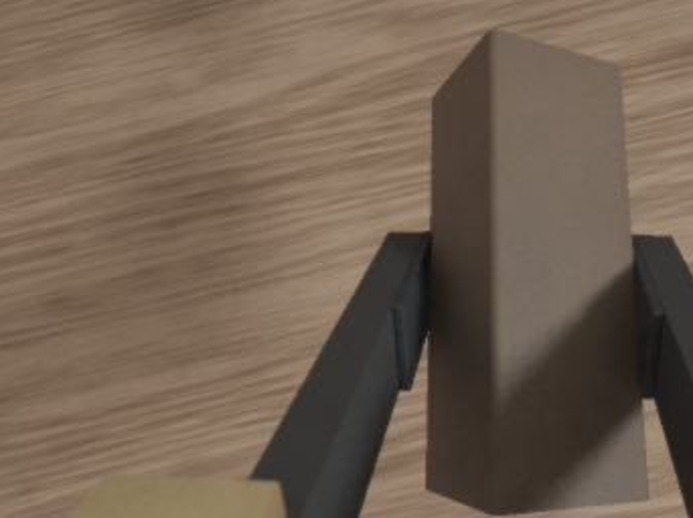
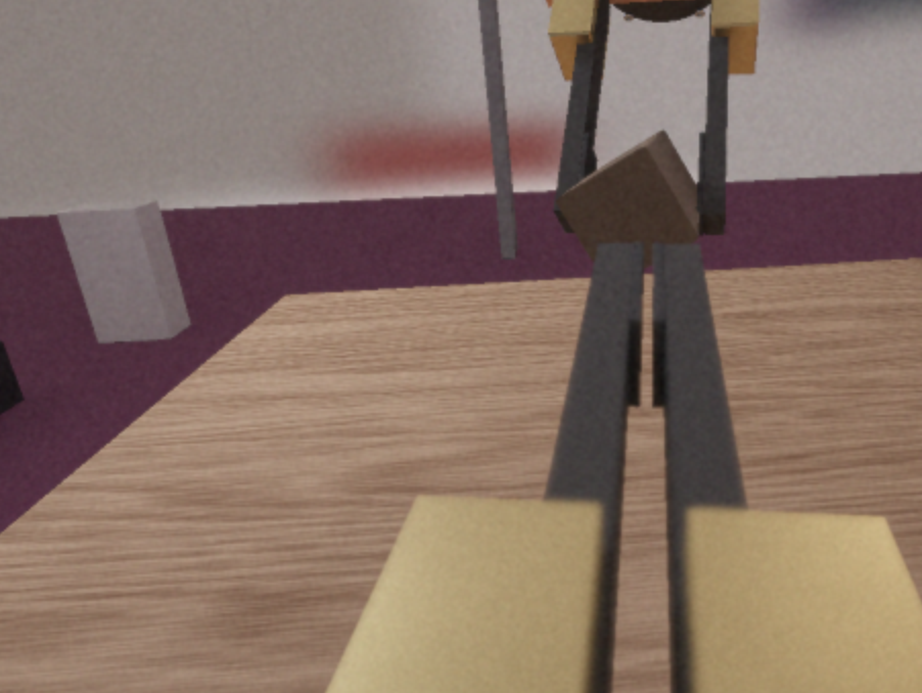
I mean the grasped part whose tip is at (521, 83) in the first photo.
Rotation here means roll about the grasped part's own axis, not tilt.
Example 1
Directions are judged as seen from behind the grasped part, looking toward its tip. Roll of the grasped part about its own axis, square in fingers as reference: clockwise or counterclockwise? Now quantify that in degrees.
30° clockwise
